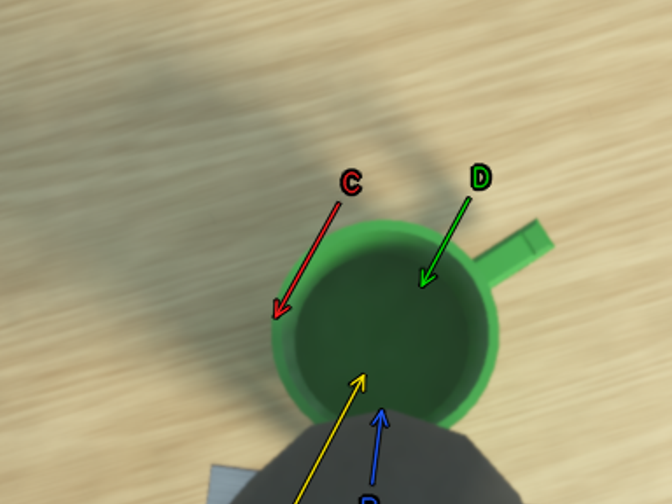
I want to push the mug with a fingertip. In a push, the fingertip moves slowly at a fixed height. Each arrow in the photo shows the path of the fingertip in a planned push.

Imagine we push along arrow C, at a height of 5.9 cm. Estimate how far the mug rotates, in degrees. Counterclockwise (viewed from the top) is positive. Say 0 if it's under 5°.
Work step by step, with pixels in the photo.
The push goes from [338, 203] to [275, 316].
In the photo, it goes mostly down.
The center of mass is at [397, 329].
The push's line passes left of the center of mass.
Pushing down, left of the center of mass, turns it counterclockwise.
Answer: 31
